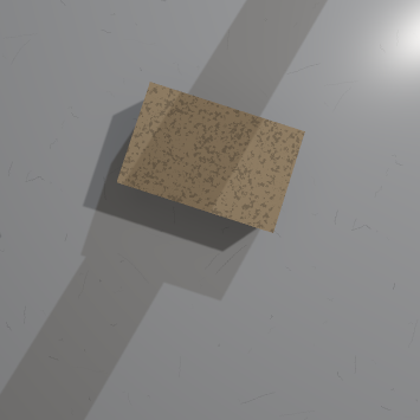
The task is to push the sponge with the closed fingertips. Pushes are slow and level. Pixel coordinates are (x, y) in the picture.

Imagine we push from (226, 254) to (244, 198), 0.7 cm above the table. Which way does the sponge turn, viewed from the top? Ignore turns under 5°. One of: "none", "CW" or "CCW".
CCW
